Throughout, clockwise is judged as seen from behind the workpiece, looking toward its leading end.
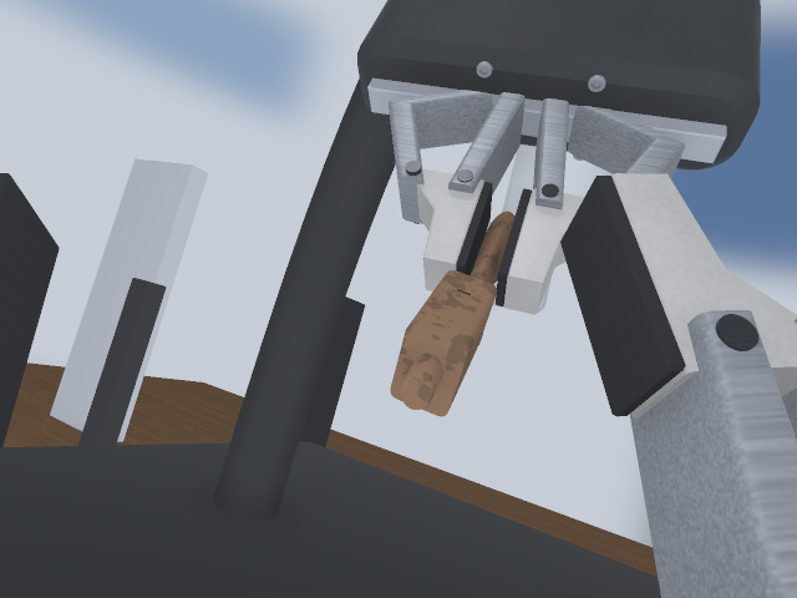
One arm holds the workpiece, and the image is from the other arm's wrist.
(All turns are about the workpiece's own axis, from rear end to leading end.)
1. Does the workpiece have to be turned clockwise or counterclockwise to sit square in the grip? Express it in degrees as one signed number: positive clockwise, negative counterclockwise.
8
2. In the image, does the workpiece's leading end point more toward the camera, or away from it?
Toward
